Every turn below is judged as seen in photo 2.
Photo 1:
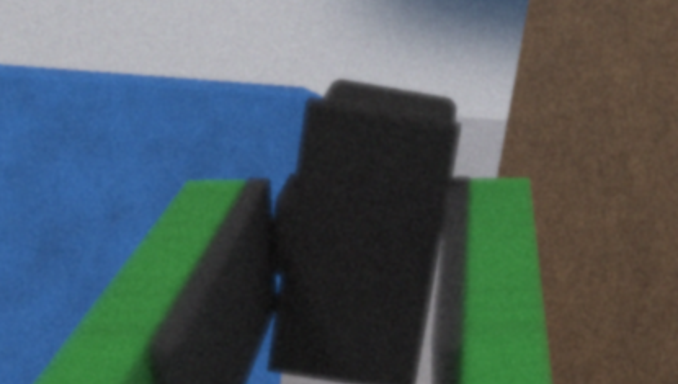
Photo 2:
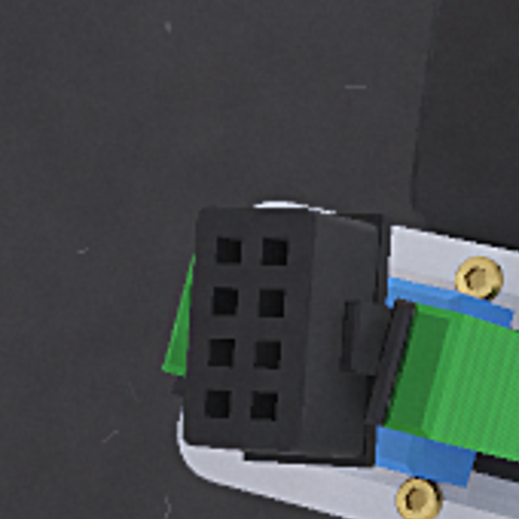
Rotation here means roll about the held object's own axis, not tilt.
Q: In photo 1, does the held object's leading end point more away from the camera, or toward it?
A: away
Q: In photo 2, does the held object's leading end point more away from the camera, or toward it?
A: toward
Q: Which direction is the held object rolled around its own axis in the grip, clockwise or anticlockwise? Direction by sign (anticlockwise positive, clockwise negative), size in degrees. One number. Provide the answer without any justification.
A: +11
